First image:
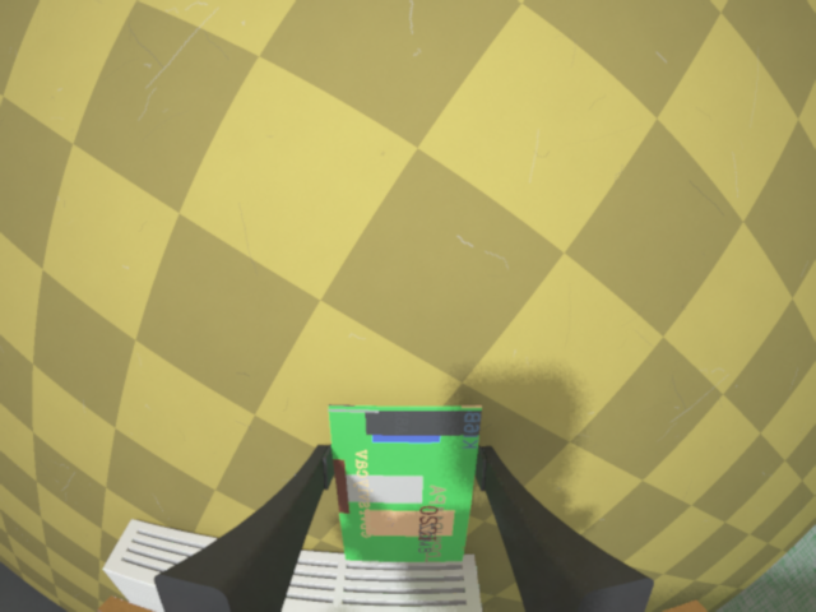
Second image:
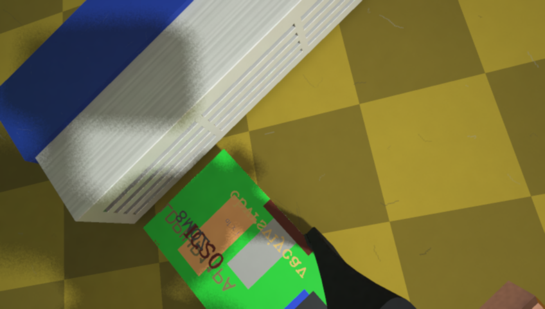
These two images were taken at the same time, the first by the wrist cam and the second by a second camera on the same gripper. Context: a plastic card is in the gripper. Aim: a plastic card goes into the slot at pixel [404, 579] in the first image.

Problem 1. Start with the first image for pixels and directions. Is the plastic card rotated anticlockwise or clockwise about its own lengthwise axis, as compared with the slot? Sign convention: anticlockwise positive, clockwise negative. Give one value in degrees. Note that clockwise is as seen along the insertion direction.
0
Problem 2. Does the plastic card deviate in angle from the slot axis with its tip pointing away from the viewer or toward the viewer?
Toward
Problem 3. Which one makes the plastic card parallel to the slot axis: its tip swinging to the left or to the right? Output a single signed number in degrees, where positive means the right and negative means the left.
0
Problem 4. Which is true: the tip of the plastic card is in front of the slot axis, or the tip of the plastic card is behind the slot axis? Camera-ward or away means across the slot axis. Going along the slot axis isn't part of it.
Behind
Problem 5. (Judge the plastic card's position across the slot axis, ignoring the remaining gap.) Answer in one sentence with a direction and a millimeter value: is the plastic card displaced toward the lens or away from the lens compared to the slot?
It is displaced 4.1 mm away from the lens.
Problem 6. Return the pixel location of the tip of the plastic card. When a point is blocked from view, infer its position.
(404, 561)
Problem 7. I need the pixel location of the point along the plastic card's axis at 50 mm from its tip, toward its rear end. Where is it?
(404, 484)
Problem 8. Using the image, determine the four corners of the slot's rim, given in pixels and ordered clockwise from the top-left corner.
(345, 574), (463, 575), (464, 580), (344, 579)
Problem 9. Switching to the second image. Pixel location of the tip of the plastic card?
(183, 188)
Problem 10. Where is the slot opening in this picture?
(167, 172)
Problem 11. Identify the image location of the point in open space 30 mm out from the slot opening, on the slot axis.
(204, 219)
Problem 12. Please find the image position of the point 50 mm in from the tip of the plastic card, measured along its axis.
(252, 269)
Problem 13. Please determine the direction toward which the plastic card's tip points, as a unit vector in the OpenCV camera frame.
[-0.68, -0.70, 0.23]
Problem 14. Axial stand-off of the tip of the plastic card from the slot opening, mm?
9.8 mm
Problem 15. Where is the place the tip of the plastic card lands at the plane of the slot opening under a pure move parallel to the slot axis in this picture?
(171, 173)
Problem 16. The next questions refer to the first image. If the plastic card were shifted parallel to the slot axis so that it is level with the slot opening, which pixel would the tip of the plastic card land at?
(403, 572)
